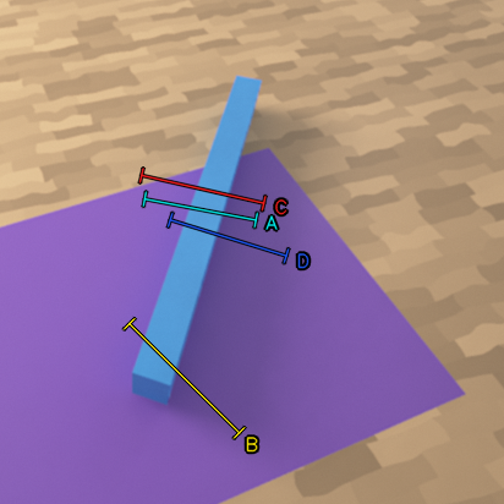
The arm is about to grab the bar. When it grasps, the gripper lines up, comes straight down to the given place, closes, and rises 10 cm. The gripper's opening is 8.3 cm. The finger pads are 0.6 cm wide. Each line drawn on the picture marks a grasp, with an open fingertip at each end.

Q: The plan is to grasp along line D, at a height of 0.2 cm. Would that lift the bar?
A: Yes.
